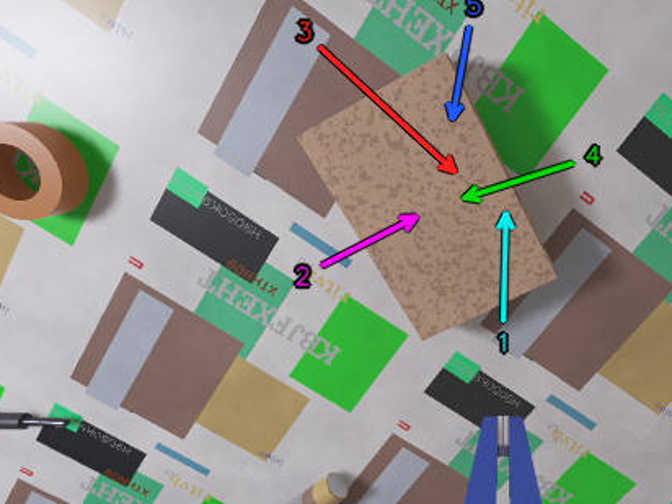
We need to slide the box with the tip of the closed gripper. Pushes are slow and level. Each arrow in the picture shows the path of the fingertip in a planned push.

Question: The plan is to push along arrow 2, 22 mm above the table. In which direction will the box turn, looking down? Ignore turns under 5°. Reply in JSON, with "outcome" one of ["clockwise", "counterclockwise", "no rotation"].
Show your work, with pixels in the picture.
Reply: The push goes from [322, 265] to [415, 217].
In the picture, it goes mostly right.
The center of mass is at [436, 205].
The push's line passes through the center of mass.
Pushing right, through the center of mass, slides it with almost no turn.
Answer: {"outcome": "no rotation"}
